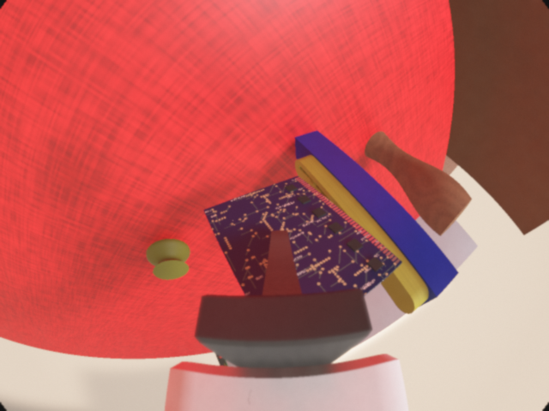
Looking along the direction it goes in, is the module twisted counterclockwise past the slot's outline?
Yes.
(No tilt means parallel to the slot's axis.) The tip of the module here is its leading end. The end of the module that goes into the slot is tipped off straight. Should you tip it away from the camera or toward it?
toward
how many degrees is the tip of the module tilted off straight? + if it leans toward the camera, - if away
-10°
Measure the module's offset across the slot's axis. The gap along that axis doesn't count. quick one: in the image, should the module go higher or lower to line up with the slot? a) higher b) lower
a
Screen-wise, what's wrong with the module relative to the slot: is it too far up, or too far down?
It's too far down on the screen.
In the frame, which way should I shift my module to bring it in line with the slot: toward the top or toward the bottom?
top
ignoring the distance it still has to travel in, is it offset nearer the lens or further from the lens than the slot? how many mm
nearer the lens, 22.4 mm
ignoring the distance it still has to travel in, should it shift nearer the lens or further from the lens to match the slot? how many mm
further from the lens, 22.4 mm
